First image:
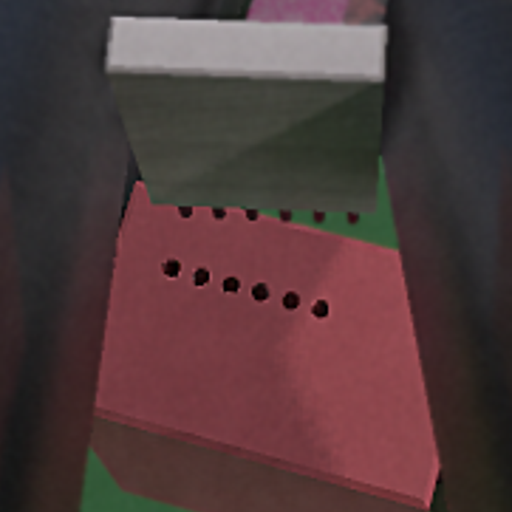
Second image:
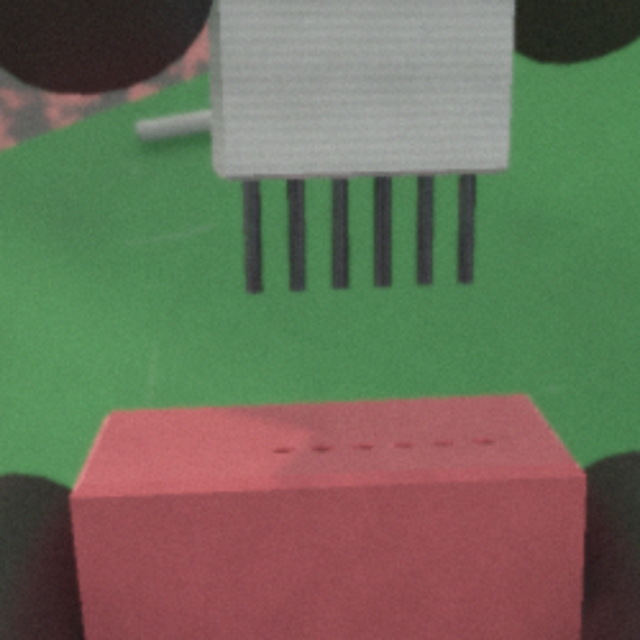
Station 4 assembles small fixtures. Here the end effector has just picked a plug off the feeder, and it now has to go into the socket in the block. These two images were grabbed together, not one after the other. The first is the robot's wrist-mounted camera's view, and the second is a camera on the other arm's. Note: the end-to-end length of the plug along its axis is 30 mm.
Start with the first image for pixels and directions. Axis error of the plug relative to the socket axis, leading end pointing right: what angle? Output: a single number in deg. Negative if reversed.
1.3
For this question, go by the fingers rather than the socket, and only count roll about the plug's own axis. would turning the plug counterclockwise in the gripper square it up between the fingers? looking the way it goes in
yes
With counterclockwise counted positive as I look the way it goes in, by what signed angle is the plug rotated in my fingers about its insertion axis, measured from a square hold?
-4.8°
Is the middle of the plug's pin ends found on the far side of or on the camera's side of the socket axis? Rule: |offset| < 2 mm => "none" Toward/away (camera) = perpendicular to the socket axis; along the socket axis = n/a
far side
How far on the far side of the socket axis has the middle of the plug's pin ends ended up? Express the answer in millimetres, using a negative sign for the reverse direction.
2.7
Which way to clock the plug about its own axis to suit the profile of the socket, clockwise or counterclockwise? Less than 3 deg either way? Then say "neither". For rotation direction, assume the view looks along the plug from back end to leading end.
clockwise
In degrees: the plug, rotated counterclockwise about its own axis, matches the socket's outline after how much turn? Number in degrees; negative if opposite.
-12.9
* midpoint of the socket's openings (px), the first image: (245, 288)
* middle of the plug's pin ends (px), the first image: (269, 215)
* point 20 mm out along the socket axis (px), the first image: (235, 210)
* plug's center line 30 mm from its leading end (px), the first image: (245, 48)
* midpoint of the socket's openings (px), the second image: (383, 445)
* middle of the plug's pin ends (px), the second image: (361, 287)
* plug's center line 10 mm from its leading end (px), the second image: (361, 101)
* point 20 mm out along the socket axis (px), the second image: (375, 104)
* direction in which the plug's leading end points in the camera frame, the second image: [0.00, 0.91, 0.41]
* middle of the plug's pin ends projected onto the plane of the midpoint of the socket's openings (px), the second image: (366, 460)
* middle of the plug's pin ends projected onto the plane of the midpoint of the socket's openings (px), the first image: (271, 254)
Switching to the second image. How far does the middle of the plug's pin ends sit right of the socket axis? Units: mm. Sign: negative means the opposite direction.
-1.1
